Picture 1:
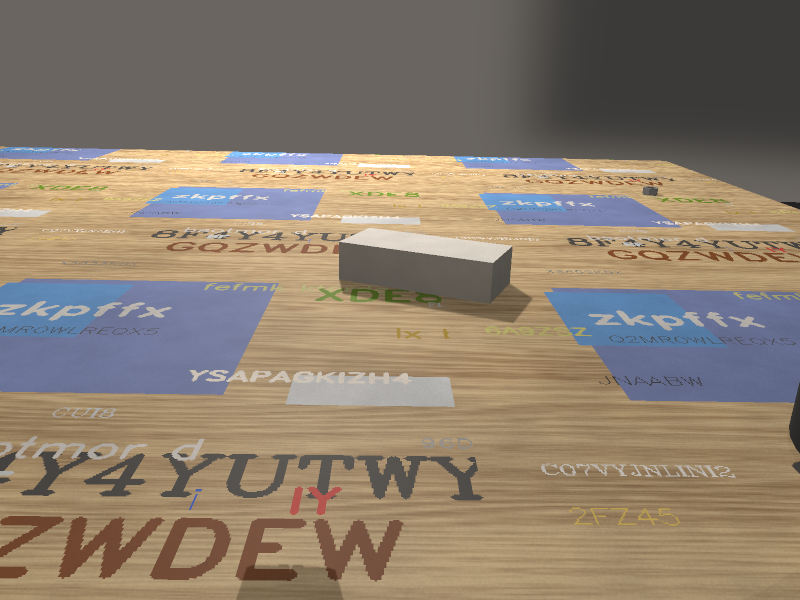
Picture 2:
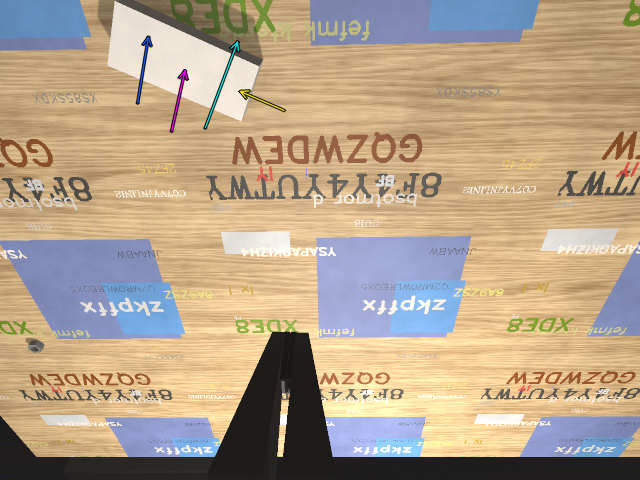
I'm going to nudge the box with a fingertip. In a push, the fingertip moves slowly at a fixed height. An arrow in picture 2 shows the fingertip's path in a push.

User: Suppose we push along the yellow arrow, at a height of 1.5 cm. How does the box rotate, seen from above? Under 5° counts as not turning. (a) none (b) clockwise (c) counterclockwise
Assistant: a

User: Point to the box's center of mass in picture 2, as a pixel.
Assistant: [188, 62]
